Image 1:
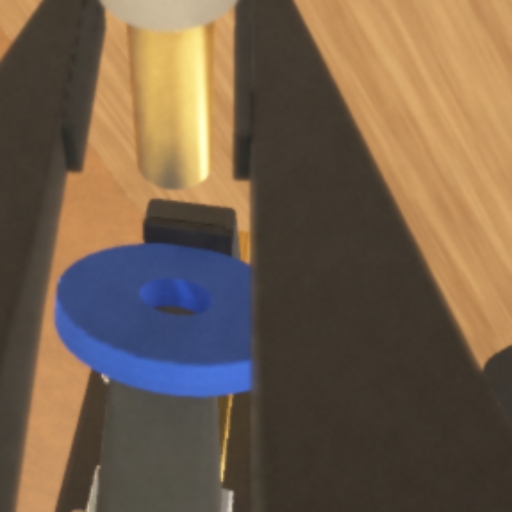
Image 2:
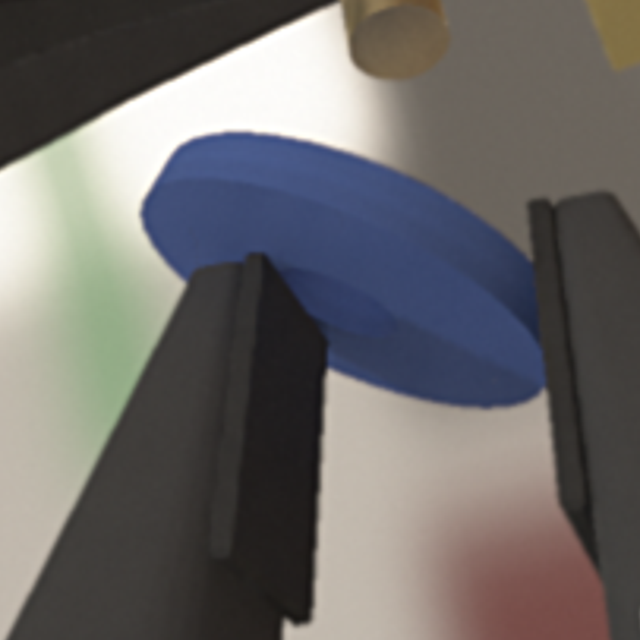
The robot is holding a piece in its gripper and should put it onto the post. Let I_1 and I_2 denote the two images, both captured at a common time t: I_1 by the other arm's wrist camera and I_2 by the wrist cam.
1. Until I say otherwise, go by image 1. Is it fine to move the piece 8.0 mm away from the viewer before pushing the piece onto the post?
Not yet. Tilt the piece's back end 7° to the right and 31° away from the viewer, pivoting on its leading end. Then make that move, and push it straight on.
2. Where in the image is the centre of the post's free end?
(174,158)
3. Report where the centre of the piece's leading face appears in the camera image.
(176,296)
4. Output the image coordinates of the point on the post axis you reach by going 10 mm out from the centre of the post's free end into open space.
(175,198)
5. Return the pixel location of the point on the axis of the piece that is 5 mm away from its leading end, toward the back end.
(174,323)
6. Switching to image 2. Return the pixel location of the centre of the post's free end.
(399,44)
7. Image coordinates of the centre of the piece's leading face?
(357,254)
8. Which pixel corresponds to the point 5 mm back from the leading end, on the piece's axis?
(336,302)
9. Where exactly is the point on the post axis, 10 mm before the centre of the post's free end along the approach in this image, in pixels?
(412,108)
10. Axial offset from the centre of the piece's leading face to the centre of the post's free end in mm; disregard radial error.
26.3 mm
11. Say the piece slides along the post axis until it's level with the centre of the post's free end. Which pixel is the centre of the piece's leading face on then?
(330,60)
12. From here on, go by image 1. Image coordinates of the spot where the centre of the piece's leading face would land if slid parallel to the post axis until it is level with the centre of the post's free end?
(173,201)
